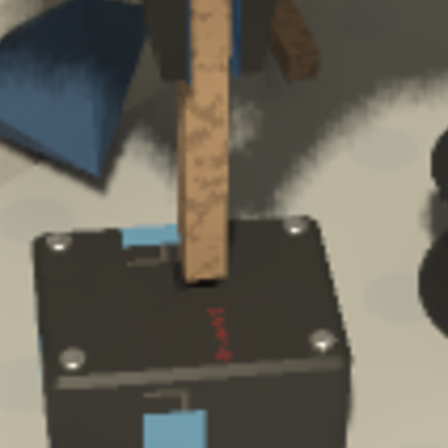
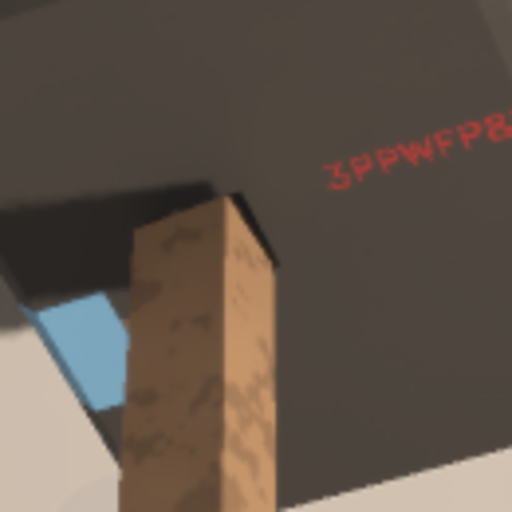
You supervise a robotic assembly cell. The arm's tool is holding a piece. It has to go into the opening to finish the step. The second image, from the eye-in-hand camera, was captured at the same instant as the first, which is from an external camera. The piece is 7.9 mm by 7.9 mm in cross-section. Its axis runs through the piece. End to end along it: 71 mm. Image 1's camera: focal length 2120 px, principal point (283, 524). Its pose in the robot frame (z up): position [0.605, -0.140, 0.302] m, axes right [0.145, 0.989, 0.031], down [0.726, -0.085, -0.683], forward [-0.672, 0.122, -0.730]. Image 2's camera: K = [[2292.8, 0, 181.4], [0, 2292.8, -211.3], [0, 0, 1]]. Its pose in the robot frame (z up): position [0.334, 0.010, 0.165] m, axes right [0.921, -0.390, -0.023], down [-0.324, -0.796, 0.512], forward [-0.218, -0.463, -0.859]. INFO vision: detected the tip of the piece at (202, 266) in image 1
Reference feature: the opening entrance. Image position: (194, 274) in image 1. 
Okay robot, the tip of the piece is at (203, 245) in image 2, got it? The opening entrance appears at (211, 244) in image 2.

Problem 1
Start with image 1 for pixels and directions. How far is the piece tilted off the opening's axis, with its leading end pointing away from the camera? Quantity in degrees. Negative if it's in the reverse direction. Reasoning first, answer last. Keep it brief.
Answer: If it were straight, the piece would be seen about 50° from end-on
It's seen about 50° from end-on
Its rear end leans 50 - 50 = 0°
Answer: 0
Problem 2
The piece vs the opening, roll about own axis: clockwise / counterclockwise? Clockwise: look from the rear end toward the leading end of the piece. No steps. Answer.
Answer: counterclockwise
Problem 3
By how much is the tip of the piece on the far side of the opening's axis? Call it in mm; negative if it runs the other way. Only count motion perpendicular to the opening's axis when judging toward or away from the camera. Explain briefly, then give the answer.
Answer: Image 1: leading end at (202, 266), opening at (194, 274)
Image 2: leading end at (203, 245), opening at (211, 244)
Let g be the gap along the axis, d the offset away from image 1's camera, and s the offset to the right in image 1
s ≈ 1.5 mm
In image 1 it looks 1.4 mm out along the axis: 0.76 g + 0.65 d = 1.4
In image 2 it looks -0.6 mm across the axis (right is positive): -0.96 d - 0.28 s = -0.6
Solving: g = 1.7 mm, d = 0.2 mm
Answer: 0.2
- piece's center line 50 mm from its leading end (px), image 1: (203, 51)
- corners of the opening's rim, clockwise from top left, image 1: (171, 262), (212, 259), (217, 285), (176, 288)
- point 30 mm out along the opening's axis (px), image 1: (194, 150)
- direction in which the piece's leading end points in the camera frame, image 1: [-0.03, 0.68, 0.73]
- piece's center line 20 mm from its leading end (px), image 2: (199, 442)
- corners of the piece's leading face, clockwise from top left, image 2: (134, 227), (226, 192), (272, 262), (182, 296)
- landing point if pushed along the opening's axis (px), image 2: (204, 230)
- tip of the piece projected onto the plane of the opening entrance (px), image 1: (202, 273)
